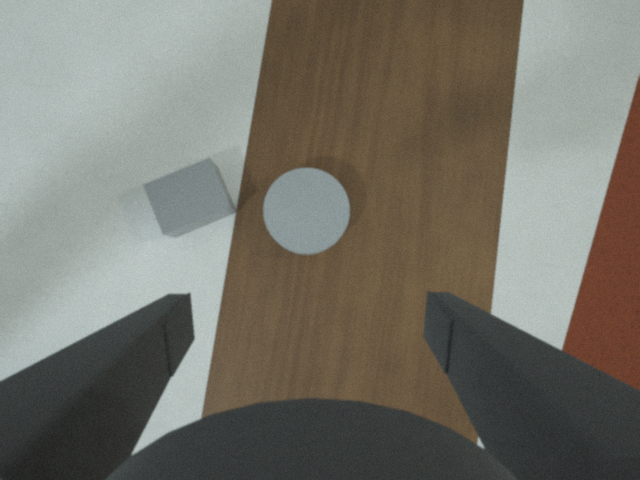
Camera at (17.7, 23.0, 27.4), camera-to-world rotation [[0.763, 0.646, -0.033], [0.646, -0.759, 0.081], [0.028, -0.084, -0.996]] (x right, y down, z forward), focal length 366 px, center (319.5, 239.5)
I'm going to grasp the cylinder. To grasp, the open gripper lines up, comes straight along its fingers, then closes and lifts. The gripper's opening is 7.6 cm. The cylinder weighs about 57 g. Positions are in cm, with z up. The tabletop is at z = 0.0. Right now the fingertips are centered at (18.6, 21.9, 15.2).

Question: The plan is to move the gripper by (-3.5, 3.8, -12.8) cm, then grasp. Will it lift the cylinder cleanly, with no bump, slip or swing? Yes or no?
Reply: No

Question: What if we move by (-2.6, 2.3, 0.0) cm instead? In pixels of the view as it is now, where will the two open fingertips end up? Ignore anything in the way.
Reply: (180, 213) and (407, 212)

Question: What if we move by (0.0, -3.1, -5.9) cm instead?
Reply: (188, 350) and (346, 349)

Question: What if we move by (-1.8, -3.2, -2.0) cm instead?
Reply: (117, 345) and (320, 343)

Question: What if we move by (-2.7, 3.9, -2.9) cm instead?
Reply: (228, 191) and (410, 191)

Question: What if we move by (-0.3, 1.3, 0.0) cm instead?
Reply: (214, 279) and (443, 278)

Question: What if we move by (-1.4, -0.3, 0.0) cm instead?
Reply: (154, 294) and (386, 293)

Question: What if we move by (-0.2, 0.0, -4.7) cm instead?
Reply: (223, 300) and (389, 299)

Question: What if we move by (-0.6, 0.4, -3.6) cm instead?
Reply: (215, 289) and (393, 287)
